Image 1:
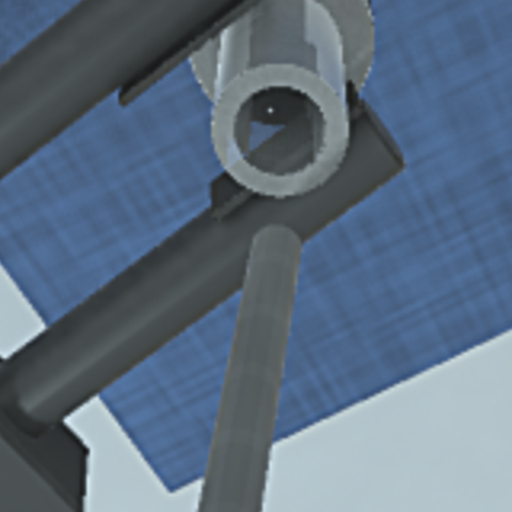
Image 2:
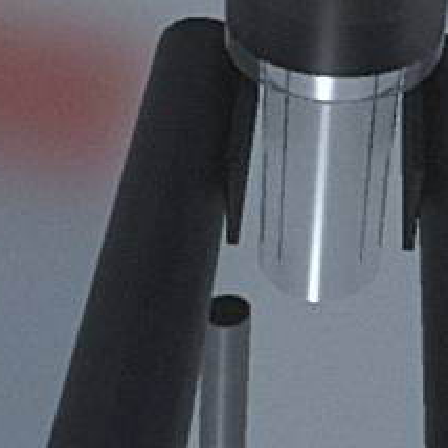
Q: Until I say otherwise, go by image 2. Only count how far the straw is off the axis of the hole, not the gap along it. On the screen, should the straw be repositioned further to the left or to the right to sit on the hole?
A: It should be repositioned further to the right.

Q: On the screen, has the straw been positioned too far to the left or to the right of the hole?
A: It has been positioned too far to the left.

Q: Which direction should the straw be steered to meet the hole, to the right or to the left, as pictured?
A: It should be steered to the right.

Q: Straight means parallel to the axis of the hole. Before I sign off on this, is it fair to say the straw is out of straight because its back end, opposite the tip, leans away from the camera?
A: No

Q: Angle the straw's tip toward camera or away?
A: toward

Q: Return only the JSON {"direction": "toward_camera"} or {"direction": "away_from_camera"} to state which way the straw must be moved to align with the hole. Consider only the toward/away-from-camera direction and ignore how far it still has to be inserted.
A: {"direction": "away_from_camera"}

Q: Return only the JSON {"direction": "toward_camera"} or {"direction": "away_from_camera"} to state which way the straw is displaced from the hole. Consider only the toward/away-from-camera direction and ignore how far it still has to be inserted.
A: {"direction": "toward_camera"}

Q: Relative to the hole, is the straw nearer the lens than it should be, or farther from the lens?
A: Nearer
